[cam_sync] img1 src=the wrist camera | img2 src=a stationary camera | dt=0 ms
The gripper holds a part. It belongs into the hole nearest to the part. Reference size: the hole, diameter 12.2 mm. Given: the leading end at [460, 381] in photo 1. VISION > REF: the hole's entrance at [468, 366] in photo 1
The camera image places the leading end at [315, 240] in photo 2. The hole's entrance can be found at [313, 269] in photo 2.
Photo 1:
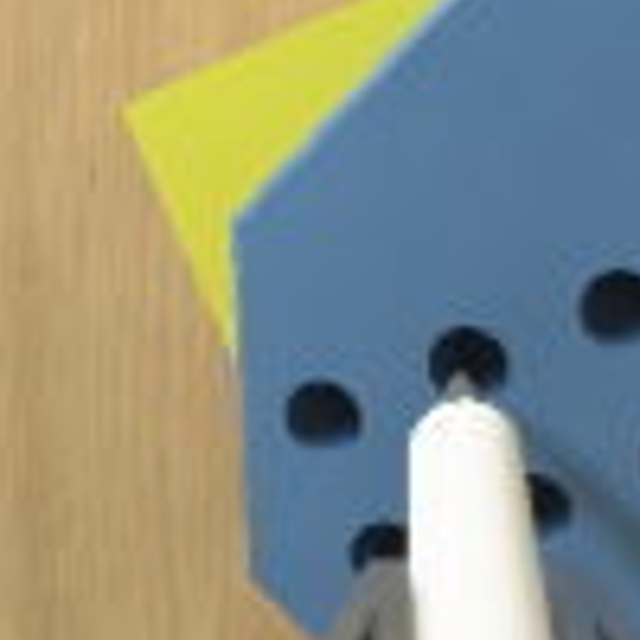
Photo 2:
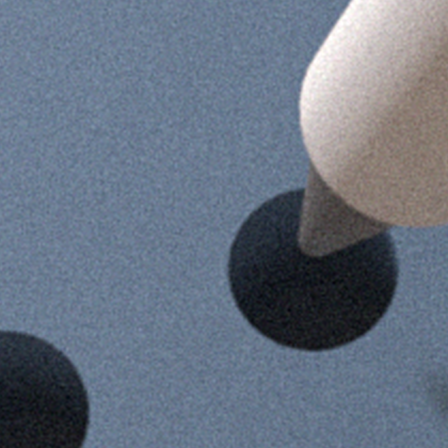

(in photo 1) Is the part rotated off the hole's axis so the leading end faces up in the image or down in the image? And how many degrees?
0°

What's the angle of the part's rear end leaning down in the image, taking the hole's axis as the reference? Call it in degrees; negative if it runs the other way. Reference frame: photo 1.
0

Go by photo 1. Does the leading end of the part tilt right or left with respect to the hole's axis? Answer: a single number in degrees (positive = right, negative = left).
-13

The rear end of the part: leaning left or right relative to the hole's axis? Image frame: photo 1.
Right
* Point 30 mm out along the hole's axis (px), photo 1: [422, 437]
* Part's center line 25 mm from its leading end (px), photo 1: [464, 444]
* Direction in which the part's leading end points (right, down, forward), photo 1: [-0.02, -0.21, 0.98]
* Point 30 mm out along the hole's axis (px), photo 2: [307, 143]
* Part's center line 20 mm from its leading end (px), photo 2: [381, 156]
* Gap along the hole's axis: 7.0 mm
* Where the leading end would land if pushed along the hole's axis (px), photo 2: [316, 267]
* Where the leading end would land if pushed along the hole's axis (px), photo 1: [469, 366]
